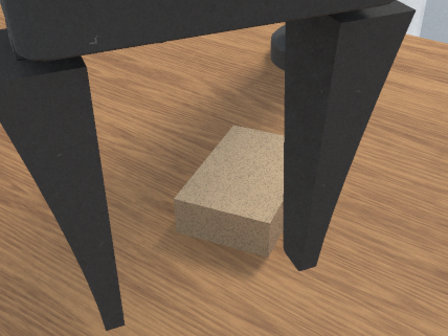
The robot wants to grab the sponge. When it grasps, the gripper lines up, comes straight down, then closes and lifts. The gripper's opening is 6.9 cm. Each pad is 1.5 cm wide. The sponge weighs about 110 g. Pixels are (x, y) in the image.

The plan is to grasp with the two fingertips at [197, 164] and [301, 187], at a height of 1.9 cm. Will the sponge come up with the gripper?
Yes
